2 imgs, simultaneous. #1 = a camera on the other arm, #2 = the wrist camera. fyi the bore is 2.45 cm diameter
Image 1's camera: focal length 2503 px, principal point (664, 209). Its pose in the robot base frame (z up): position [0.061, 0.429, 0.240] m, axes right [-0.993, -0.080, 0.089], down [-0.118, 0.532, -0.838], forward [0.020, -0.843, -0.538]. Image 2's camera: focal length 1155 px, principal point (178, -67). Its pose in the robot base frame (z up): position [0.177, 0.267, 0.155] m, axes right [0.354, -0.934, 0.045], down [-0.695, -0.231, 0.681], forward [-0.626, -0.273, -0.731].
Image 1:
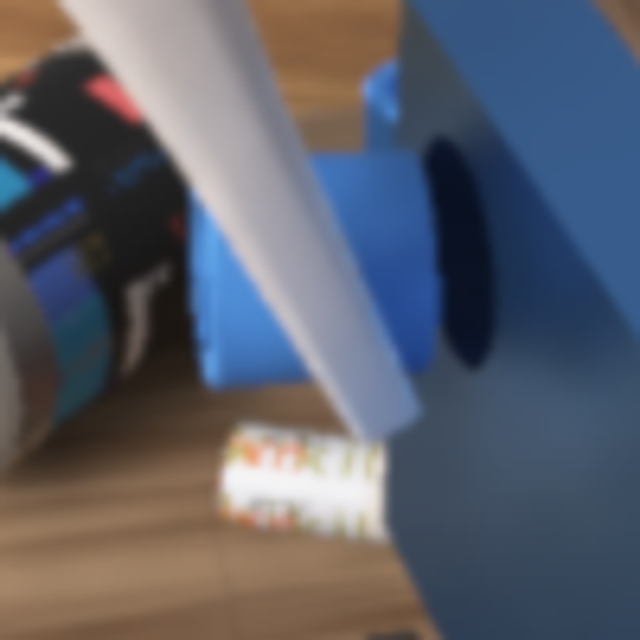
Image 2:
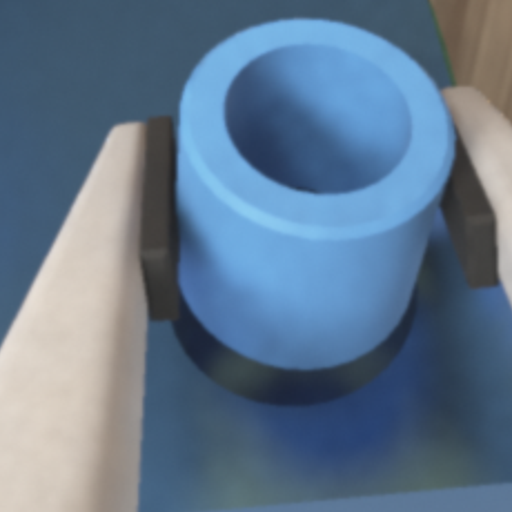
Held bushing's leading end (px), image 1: (416, 260)
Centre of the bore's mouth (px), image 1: (455, 253)
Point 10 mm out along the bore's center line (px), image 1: (361, 268)
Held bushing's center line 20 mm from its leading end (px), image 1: (218, 274)
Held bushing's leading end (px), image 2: (293, 255)
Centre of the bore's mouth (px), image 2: (290, 283)
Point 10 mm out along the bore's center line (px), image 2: (284, 227)
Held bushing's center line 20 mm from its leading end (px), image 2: (315, 126)
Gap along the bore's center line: 4 mm
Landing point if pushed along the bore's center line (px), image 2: (295, 276)
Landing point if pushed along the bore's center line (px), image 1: (453, 255)

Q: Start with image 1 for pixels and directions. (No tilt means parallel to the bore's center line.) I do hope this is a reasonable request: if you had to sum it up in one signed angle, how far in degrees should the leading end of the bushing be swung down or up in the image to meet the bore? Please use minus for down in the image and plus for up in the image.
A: +5.0°

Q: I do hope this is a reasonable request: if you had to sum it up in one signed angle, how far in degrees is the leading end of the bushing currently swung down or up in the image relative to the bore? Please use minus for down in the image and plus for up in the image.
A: -5.0°

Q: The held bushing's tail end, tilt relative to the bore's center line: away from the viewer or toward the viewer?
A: Away

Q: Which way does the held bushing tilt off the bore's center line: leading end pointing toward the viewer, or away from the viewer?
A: Toward

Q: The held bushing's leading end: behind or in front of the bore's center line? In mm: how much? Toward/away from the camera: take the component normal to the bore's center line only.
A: Behind, 1 mm

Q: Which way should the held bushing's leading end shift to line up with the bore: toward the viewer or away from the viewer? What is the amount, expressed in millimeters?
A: Toward, 1 mm
